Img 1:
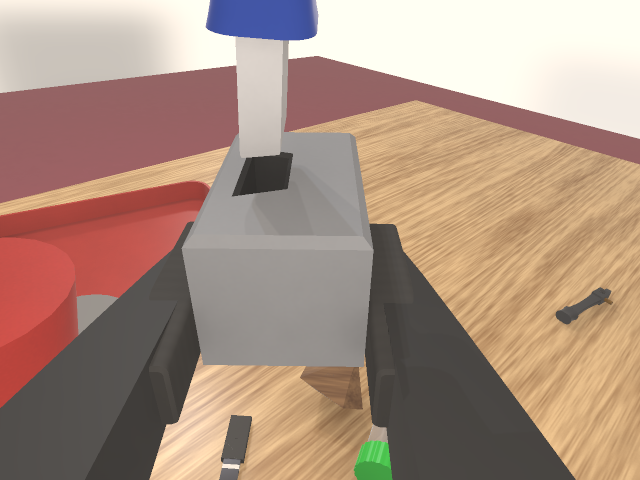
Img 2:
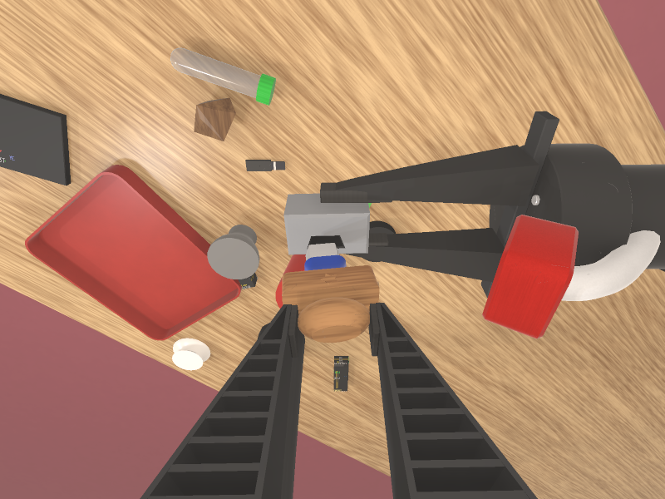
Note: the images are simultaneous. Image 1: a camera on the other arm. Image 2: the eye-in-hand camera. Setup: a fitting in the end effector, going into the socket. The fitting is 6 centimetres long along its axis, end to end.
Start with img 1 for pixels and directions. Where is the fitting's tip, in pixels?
(265, 135)

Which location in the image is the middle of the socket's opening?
(266, 169)

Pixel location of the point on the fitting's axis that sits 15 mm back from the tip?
(265, 43)

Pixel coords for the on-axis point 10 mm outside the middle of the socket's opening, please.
(262, 111)

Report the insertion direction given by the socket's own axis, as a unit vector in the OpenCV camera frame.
[-0.01, 0.84, 0.54]

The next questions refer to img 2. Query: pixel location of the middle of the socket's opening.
(325, 242)

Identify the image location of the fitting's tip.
(321, 248)

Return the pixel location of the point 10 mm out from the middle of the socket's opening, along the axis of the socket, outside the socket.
(325, 253)

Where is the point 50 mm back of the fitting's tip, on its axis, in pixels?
(333, 316)

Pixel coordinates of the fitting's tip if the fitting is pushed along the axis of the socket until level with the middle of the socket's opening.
(322, 242)

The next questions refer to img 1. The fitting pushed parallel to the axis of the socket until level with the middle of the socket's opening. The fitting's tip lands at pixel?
(267, 165)

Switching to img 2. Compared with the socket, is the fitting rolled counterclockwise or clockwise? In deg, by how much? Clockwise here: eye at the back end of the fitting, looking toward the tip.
0°

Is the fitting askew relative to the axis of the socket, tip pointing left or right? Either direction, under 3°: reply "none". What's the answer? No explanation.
Left

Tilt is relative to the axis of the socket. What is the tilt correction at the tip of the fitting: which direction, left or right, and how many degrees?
Right, 6°

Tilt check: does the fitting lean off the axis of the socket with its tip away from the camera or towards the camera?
Away

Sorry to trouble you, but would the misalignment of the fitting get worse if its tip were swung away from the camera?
Yes

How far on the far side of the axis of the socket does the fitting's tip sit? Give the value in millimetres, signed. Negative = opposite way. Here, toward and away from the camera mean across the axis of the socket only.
0.1
